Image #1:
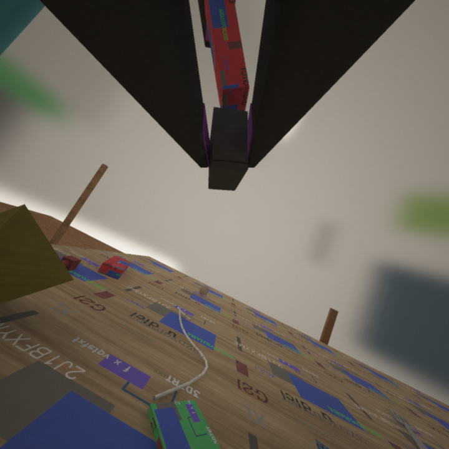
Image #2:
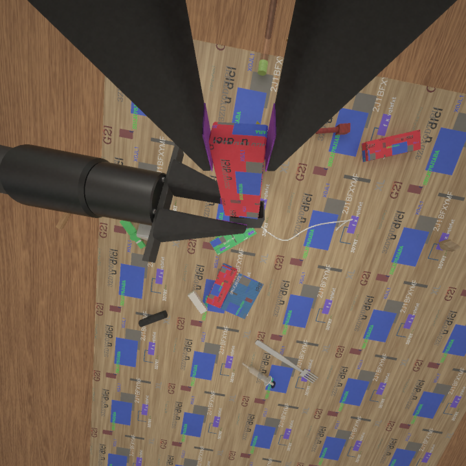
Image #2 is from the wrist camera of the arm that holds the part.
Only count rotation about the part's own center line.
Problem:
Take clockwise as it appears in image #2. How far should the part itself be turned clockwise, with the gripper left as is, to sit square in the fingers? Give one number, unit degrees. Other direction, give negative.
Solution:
-8
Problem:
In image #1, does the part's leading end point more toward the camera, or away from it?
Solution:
Toward
